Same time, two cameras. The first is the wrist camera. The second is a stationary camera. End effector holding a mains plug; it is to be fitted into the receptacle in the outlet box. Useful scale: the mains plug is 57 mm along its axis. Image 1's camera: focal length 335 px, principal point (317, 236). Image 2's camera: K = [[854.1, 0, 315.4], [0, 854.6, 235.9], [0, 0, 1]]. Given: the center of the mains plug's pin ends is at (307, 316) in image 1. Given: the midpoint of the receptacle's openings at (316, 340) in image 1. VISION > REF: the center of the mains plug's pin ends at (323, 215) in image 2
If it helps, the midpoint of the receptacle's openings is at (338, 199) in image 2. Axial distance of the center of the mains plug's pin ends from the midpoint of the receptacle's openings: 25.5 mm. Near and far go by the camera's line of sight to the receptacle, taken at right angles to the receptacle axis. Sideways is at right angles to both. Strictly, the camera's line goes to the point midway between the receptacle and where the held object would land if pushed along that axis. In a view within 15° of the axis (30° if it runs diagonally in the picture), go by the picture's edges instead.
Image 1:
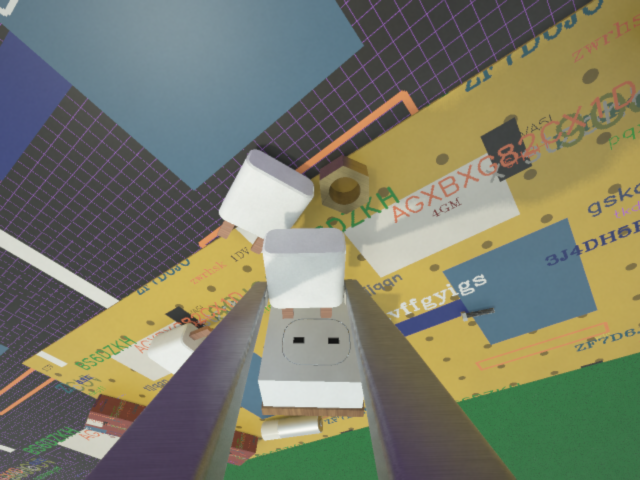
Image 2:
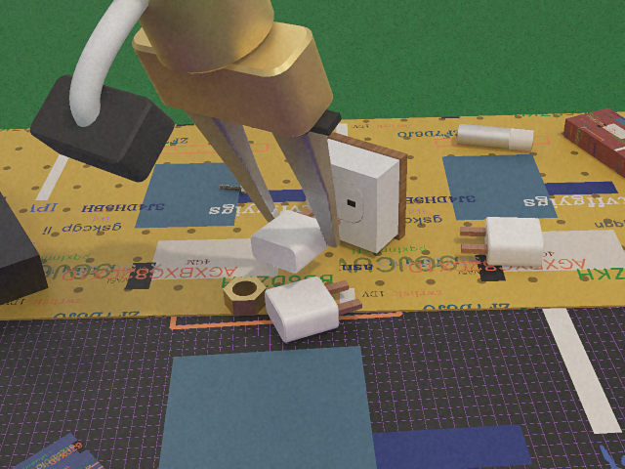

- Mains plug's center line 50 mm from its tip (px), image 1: (304, 251)
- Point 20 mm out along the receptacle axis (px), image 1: (315, 320)
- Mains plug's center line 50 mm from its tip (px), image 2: (279, 249)
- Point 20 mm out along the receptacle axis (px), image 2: (322, 211)
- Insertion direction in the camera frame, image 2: [0.58, -0.48, 0.66]
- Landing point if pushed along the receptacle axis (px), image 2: (344, 199)
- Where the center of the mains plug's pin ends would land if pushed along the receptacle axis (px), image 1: (308, 342)

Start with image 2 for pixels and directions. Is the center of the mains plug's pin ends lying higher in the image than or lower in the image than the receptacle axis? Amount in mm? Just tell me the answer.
Lower, 2.5 mm

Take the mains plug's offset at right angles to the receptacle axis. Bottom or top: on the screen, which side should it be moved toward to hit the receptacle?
top

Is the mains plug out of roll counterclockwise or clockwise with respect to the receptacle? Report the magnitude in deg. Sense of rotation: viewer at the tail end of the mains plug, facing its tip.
Counterclockwise, 3 deg

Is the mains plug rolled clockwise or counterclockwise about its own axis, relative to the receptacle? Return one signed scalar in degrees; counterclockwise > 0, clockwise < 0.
3

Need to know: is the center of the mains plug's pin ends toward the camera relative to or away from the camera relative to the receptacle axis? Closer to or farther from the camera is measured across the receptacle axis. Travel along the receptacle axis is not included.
Toward

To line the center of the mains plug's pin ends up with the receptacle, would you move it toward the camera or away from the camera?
Away

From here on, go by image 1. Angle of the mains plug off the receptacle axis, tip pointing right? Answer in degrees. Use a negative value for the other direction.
0
